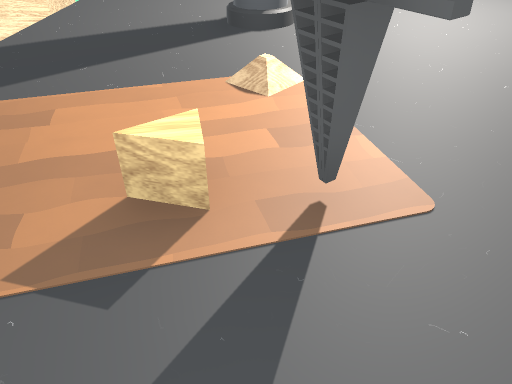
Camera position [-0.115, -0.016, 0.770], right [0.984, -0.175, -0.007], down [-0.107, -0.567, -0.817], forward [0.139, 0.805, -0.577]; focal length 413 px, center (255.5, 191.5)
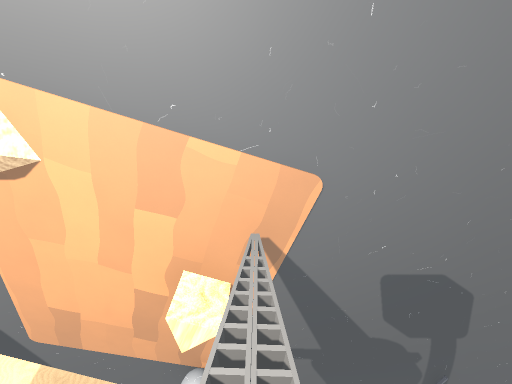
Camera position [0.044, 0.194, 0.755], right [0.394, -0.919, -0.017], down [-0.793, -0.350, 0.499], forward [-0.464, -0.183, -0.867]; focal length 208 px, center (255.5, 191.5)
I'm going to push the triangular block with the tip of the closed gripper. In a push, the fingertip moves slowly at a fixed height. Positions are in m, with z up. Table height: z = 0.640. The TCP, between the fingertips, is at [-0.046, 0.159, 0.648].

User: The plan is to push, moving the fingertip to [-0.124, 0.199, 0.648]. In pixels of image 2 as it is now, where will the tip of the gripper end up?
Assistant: [171, 288]

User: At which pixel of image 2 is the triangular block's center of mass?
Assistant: [197, 308]

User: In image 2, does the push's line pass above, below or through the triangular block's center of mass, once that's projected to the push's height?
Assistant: Above it

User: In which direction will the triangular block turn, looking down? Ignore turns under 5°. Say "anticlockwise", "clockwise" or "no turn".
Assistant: anticlockwise
